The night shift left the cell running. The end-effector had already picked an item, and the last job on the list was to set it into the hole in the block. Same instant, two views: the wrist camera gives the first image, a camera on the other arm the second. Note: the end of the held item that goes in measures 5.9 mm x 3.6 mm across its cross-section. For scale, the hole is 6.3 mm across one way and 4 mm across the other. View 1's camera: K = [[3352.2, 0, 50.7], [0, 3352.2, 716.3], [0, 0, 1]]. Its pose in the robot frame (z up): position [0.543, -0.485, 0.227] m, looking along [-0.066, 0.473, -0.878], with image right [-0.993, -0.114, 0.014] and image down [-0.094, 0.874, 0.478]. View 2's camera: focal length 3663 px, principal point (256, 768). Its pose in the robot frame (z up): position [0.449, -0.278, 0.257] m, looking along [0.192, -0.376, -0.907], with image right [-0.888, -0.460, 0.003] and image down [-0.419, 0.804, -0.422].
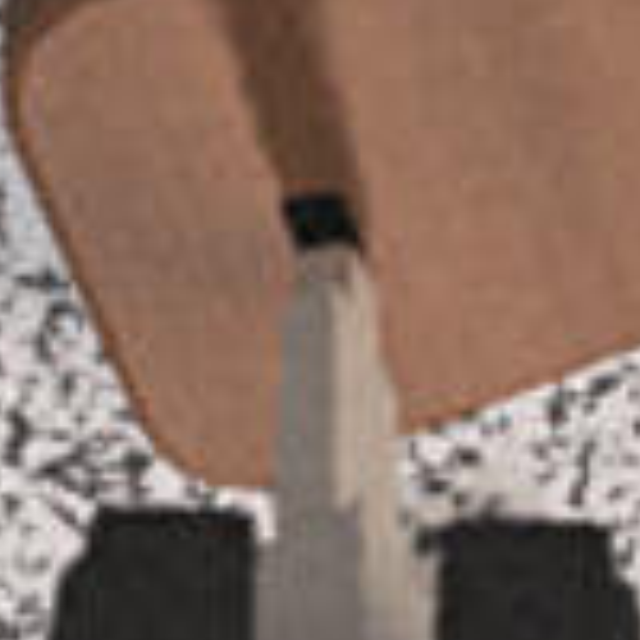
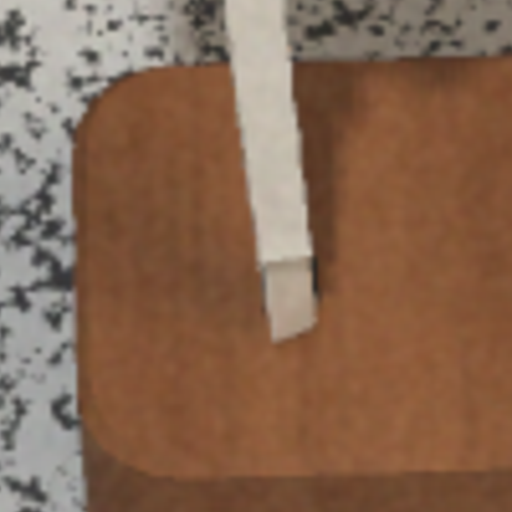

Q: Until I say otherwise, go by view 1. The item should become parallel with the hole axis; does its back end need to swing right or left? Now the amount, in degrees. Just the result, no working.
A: 5 degrees right
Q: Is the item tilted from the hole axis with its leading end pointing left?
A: No
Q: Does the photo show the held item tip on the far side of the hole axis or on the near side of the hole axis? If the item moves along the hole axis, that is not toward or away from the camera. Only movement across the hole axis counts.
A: Far side
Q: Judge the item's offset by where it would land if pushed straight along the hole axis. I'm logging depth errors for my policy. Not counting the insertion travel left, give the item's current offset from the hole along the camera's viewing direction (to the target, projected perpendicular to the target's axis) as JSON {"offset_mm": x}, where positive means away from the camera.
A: {"offset_mm": 3}
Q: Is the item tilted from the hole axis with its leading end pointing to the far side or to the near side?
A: Far side
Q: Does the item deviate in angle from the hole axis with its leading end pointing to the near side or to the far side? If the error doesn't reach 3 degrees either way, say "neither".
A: neither
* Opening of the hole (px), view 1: (323, 233)
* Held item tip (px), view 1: (339, 280)
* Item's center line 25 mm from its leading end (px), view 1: (339, 434)
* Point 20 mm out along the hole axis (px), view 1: (352, 352)
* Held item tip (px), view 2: (289, 307)
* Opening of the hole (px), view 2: (290, 281)
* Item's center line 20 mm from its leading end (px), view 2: (269, 145)
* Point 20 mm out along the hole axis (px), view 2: (293, 126)
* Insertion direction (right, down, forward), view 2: [0.00, 0.42, 0.91]
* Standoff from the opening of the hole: 1 mm
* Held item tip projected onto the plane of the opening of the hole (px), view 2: (289, 315)
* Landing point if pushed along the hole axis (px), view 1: (338, 274)
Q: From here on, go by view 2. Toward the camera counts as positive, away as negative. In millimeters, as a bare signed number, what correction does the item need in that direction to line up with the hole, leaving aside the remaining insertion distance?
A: -3
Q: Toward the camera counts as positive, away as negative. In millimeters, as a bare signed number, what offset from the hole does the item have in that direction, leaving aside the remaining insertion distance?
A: 3
